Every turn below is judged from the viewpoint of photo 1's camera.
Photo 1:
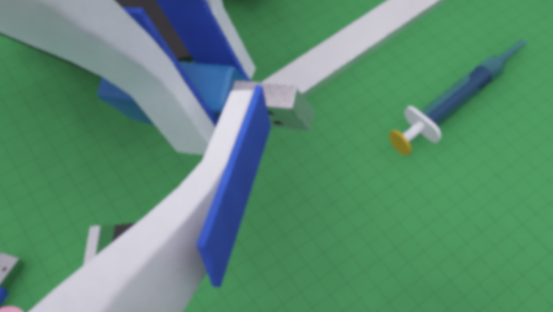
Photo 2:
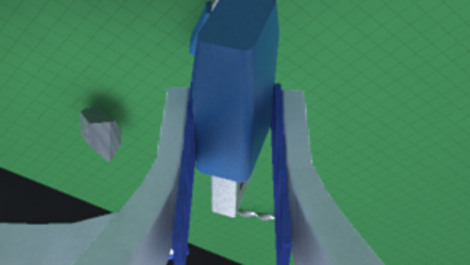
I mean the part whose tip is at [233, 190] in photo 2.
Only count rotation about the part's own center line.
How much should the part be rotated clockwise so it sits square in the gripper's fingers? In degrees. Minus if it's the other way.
17

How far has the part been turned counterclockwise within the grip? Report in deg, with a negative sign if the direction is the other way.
17

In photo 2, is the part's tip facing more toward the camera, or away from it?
away
